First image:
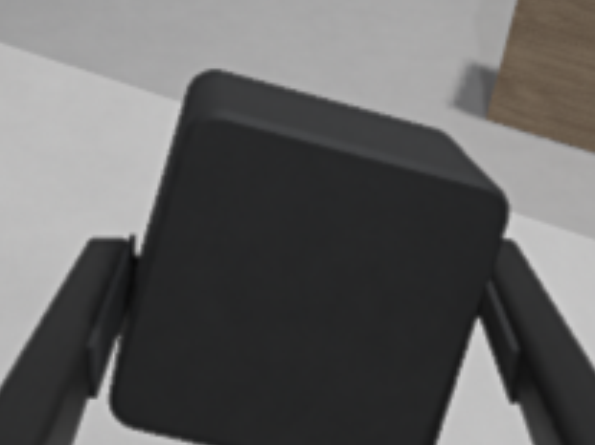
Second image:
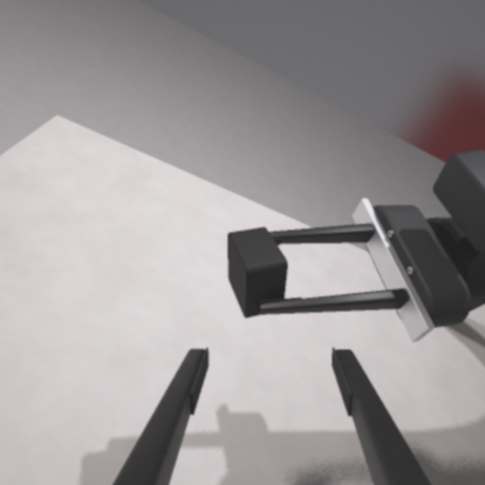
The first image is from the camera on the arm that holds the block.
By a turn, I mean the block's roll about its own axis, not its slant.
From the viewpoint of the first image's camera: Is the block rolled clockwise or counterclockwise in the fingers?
clockwise
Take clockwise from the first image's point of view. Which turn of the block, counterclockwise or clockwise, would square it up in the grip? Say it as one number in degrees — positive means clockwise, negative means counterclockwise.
-17
